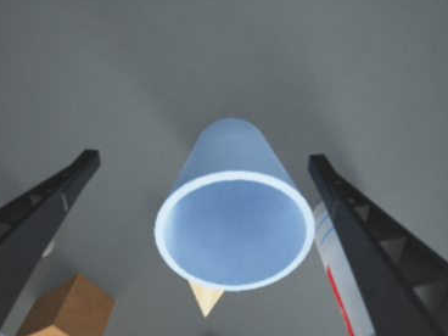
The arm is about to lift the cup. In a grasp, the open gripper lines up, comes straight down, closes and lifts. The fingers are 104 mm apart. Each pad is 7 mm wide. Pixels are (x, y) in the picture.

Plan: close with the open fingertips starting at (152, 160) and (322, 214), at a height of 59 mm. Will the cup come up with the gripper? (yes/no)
yes
